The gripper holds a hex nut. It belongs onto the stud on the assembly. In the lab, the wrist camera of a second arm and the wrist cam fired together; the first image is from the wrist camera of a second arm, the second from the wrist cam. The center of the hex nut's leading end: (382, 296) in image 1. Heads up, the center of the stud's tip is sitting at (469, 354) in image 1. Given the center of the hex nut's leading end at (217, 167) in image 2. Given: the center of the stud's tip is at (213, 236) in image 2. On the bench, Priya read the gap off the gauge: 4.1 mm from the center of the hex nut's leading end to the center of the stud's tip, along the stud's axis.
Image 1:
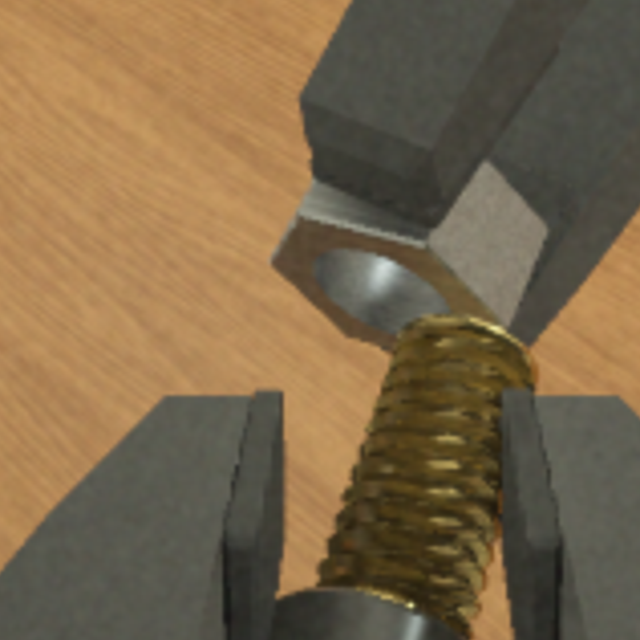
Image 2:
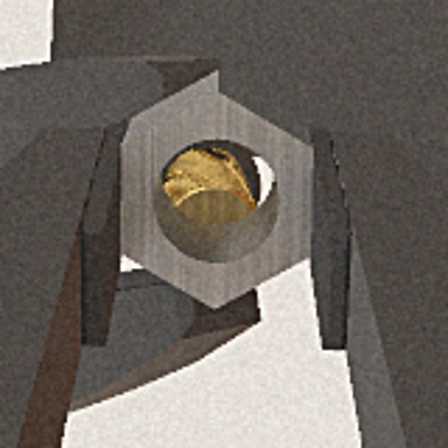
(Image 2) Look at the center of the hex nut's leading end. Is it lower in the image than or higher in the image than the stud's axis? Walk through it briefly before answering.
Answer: Leading end at (217, 167), stud at (213, 236)
Gap along the axis ≈ 4.1 mm
Pushed straight on, it lands at (215, 160)
Its miss has a component of 76.6 px up in the image
Scale that way ≈ 8.86 px/mm
Offset = 76.6 / 8.86 = 8.6 mm
Answer: higher
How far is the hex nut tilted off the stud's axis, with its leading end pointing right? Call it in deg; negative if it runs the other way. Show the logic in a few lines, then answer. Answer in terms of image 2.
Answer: Leading end at (217, 167)
10 mm back along its center line: (216, 200)
If it were straight, that would be at (222, 189)
The difference has a component of 5.6 px left
At about 9.9 px/mm, that's 5.6 / 9.9 = 0.6 mm
Its tail end leans asin(0.6 / 10) = 3° that way, so its leading end points right
Answer: 3
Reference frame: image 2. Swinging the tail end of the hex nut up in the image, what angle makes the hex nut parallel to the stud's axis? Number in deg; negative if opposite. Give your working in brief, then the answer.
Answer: Leading end at (217, 167)
10 mm back along its center line: (216, 200)
If it were straight, that would be at (222, 189)
The difference has a component of 11.4 px down in the image
At about 10.1 px/mm, that's 11.4 / 10.1 = 1.1 mm
Its tail end leans asin(1.1 / 10) = 6° that way, so its leading end points up in the image
Answer: 6
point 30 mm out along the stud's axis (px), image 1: (552, 81)
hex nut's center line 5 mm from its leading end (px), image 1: (405, 247)
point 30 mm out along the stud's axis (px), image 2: (229, 339)
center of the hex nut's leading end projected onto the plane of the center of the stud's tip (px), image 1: (367, 337)
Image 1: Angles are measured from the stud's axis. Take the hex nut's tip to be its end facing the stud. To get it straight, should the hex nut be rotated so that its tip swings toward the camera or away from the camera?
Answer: Toward the camera
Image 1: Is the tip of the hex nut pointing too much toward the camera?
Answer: No
